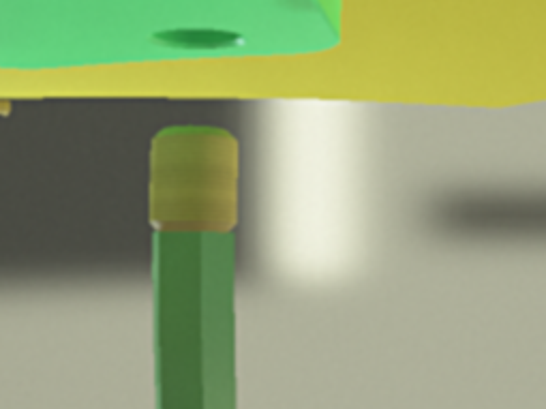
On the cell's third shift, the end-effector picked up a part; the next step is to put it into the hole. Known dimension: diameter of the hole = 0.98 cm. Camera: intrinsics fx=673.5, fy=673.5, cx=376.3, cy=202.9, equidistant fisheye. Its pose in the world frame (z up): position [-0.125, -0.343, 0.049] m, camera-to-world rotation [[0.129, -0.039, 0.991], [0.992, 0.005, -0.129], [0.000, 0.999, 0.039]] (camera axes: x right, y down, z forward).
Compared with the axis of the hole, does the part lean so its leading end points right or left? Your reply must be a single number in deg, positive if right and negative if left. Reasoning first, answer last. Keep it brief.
Leading end at (195, 132)
20 mm back along its center line: (193, 325)
If it were straight, that would be at (198, 322)
The difference has a component of 5.3 px left
At about 9.47 px/mm, that's 5.3 / 9.47 = 0.6 mm
Its back end leans asin(0.6 / 20) = 2° that way, so its leading end points right
Answer: 2

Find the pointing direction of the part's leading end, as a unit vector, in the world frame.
[0.12, -0.02, -0.99]

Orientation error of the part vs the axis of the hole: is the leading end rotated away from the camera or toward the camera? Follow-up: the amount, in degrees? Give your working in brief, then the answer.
Leading end at (195, 132)
20 mm back along its center line: (193, 325)
If it were straight, that would be at (198, 322)
The difference has a component of 4.7 px toward the camera
At about 2.03 px/mm, that's 4.7 / 2.03 = 2.3 mm
Its back end leans asin(2.3 / 20) = 7° that way, so its leading end points away from the camera
Answer: Away, 7°

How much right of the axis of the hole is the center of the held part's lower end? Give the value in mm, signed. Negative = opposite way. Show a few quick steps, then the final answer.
Leading end at (195, 132), hole at (197, 39)
Gap along the axis ≈ 9.8 mm
Pushed straight in, it lands at (197, 39)
Its miss has a component of 0.0 px left
Scale that way ≈ 9.39 px/mm
Offset = 0.0 / 9.39 = 0.0 mm
Answer: 0.0

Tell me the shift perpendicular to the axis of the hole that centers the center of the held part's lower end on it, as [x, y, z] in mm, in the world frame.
[0.0, 0.0, 0.0]

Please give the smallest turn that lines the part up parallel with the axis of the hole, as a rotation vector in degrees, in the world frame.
[1, 7, 0]
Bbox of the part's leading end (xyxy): [161, 125, 228, 138]
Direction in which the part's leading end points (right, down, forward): [0.00, -1.00, 0.08]
